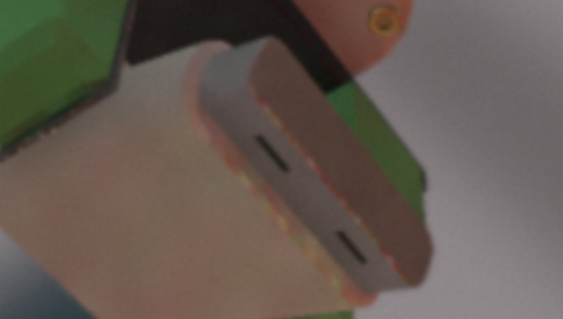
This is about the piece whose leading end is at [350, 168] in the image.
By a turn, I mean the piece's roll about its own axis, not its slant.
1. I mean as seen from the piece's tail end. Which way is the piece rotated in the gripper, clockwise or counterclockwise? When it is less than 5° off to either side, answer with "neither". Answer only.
neither

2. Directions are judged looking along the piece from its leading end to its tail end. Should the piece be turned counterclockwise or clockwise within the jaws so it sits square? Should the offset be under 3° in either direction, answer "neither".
neither

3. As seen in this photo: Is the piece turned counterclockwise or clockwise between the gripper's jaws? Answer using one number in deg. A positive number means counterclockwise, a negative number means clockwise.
-1

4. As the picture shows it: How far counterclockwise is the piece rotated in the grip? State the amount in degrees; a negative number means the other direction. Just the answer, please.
-1
